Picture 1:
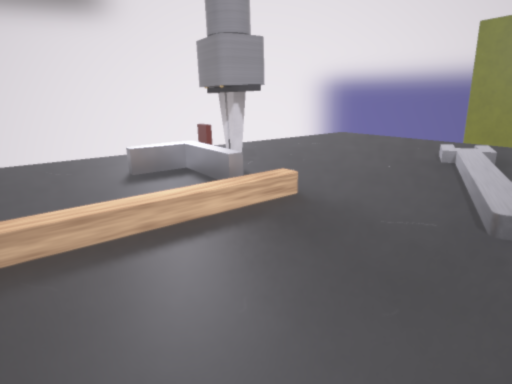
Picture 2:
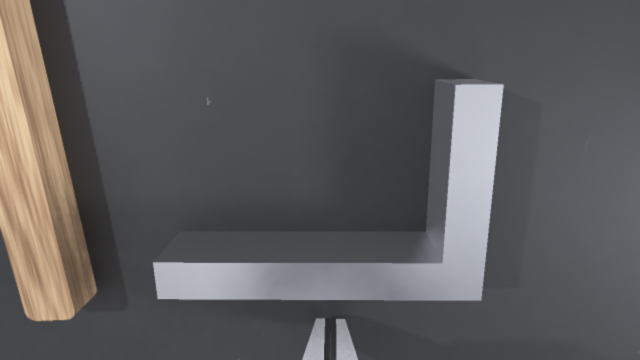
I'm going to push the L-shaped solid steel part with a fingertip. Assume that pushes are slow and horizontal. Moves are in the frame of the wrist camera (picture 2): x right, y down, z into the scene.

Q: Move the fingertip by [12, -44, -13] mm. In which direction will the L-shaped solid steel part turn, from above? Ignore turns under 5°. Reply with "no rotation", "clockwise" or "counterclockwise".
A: no rotation
